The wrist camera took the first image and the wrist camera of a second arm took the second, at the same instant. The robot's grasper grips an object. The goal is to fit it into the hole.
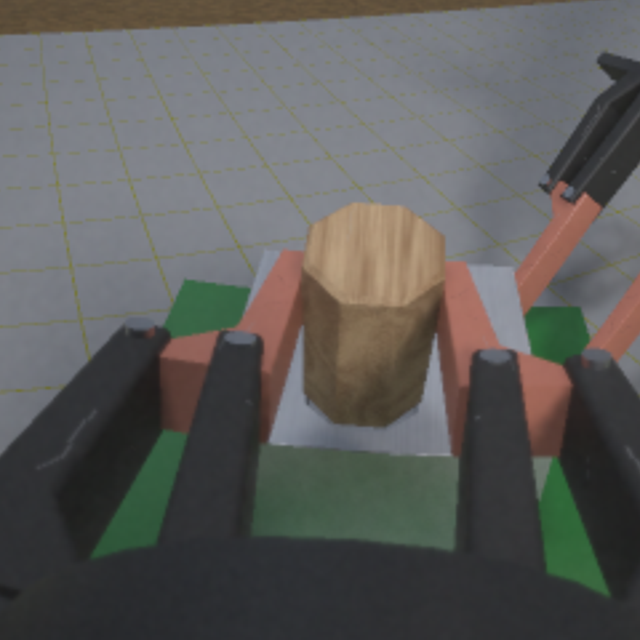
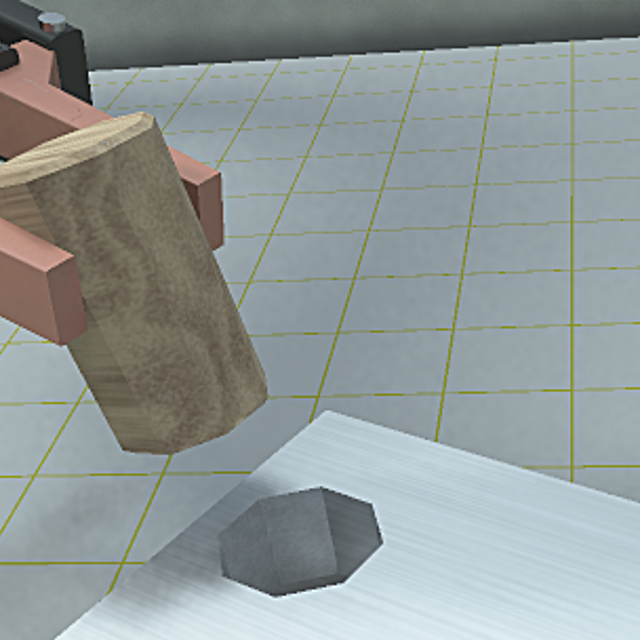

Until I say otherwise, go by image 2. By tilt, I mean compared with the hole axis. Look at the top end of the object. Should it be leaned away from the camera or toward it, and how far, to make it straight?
Toward the camera, 11 degrees

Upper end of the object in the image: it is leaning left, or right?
left

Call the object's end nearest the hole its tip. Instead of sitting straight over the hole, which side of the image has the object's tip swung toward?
Right

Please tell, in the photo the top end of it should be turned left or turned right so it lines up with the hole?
right

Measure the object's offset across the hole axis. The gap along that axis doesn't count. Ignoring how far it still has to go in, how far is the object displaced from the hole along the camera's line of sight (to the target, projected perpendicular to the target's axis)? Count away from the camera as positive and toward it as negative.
+13.2 mm

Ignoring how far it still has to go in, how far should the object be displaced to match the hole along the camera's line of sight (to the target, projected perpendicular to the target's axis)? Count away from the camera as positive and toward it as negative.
-13.2 mm

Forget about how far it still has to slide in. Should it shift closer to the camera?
Yes

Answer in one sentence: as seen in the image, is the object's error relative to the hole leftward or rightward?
Its error is leftward.
